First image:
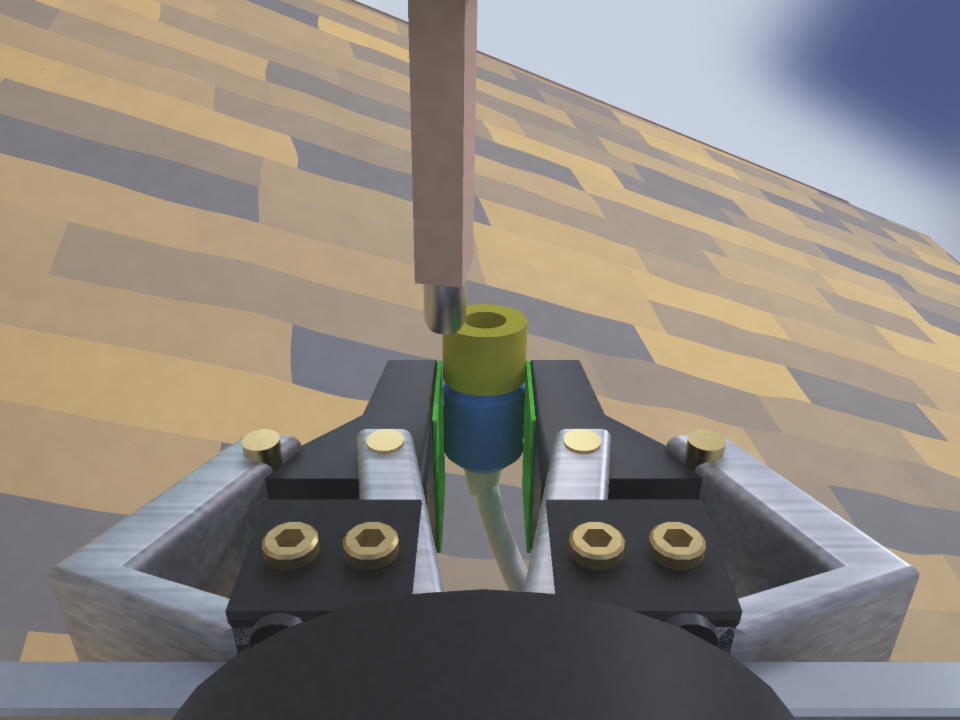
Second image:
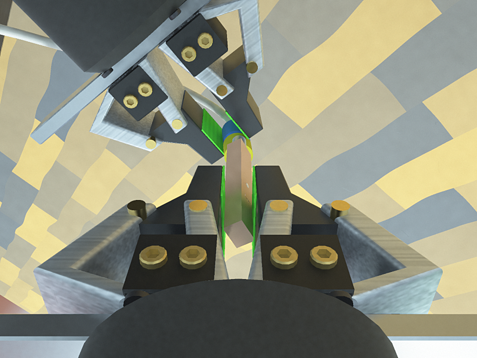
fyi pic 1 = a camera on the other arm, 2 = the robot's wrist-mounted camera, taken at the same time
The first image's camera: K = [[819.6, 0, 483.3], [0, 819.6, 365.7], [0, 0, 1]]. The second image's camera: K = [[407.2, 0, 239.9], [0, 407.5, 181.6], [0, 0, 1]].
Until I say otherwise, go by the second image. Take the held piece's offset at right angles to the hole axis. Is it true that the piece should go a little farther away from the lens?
Yes

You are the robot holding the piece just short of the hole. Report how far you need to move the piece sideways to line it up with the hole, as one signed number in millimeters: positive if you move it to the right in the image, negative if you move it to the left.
-1.2 mm

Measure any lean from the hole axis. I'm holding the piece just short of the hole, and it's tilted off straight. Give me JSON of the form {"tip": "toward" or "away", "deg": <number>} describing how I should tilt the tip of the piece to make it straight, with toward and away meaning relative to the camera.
{"tip": "toward", "deg": 5}

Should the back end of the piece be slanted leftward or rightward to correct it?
It should be slanted rightward.

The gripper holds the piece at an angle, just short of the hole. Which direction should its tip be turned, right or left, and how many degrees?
Left, 4 degrees

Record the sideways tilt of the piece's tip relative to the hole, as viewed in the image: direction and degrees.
Right, 4°
